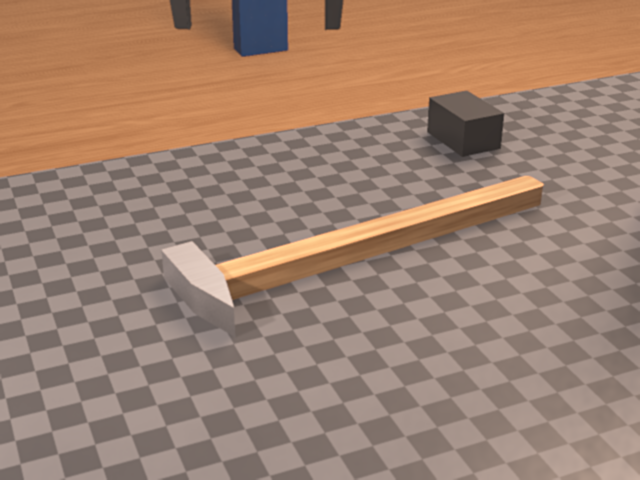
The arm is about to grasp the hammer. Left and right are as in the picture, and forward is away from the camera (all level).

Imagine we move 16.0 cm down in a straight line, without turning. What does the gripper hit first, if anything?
The hammer
